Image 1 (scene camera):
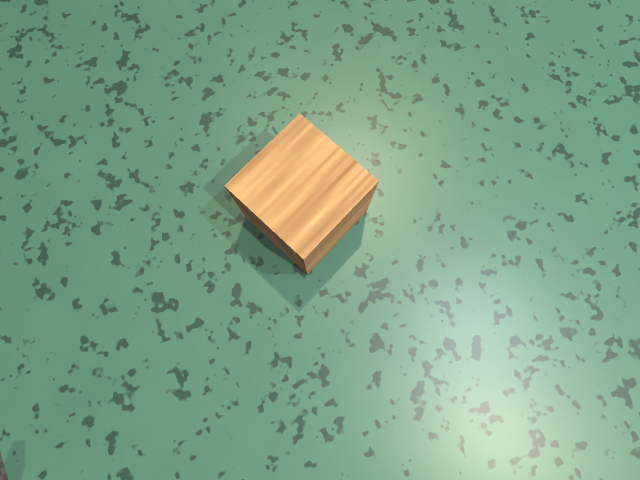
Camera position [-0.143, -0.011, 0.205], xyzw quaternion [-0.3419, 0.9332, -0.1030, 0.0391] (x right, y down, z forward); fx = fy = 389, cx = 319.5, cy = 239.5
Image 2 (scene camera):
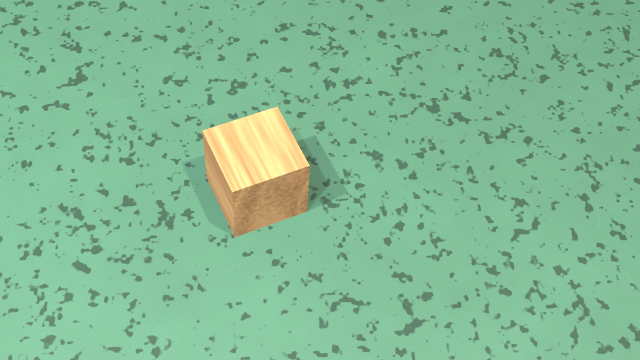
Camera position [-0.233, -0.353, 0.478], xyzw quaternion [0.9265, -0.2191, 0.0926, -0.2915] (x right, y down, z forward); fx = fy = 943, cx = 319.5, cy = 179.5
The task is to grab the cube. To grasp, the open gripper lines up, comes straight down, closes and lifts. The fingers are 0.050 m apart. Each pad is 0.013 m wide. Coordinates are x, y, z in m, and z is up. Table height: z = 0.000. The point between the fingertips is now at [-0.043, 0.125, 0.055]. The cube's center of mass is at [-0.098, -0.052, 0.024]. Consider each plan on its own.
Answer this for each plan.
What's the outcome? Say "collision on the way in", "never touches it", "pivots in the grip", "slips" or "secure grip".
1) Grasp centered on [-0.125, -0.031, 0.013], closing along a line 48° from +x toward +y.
slips
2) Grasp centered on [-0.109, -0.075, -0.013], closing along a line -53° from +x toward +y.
collision on the way in
